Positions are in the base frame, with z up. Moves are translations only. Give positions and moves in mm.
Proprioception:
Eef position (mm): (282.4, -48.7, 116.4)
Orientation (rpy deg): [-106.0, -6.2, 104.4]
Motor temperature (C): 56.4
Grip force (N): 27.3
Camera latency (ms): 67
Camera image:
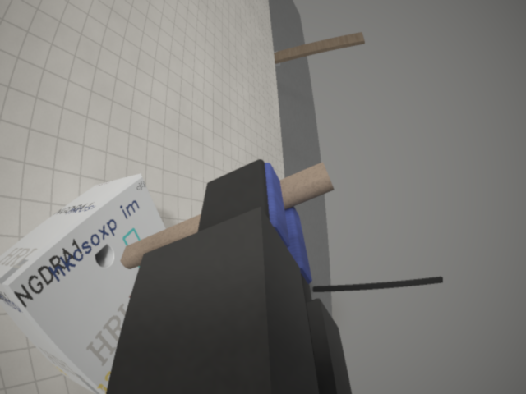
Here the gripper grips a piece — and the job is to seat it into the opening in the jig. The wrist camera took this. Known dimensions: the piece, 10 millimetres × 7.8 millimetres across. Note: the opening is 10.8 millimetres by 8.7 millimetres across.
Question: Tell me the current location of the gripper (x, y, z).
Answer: (282.4, -48.7, 116.4)

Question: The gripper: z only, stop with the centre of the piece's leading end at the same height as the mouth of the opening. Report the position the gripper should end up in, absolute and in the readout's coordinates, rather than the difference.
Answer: (282.4, -48.7, 100.3)
